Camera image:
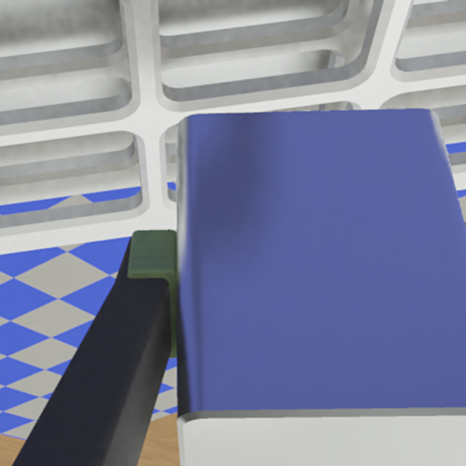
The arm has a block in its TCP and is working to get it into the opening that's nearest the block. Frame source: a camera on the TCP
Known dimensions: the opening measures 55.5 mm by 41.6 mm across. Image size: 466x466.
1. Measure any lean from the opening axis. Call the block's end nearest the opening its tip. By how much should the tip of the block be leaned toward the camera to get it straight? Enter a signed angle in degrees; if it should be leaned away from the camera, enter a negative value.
5.5°
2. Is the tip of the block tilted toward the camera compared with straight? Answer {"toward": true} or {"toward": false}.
{"toward": false}
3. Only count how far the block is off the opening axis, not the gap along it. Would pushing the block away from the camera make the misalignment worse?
No
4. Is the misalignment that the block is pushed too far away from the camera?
No
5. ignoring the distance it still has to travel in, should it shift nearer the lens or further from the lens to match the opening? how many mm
further from the lens, 1.8 mm
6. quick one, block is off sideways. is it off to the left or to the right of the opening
to the left
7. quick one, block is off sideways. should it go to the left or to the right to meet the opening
to the right
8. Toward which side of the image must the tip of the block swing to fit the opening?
Left
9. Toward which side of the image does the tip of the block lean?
Right
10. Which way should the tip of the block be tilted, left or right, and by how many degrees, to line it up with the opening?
Left, 7.3 degrees
